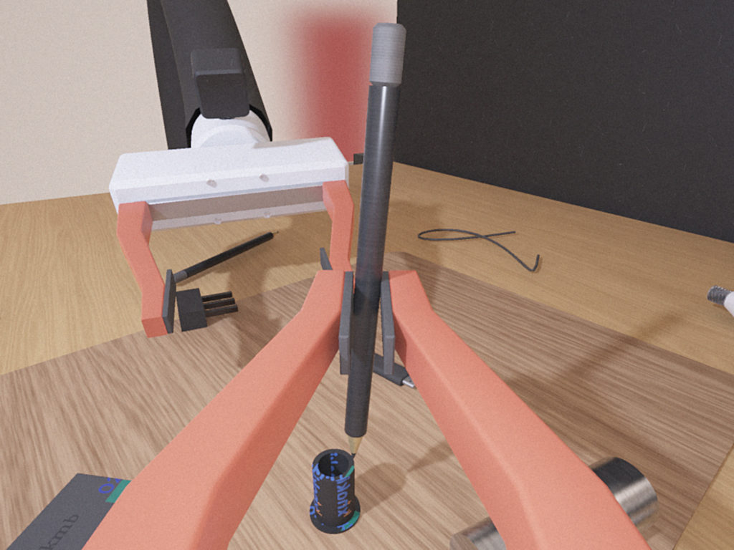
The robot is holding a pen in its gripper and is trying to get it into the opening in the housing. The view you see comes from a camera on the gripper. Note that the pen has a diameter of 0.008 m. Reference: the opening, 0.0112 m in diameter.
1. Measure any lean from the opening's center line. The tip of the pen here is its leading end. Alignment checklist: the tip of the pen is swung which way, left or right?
left

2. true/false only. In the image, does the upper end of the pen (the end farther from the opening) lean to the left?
false

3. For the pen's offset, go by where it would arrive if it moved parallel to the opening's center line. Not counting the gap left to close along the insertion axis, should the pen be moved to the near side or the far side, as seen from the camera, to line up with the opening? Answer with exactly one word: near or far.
near

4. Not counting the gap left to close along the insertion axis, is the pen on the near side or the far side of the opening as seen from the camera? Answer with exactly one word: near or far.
far

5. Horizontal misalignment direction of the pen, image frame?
right

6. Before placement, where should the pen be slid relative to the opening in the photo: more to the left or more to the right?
It should be slid more to the left.
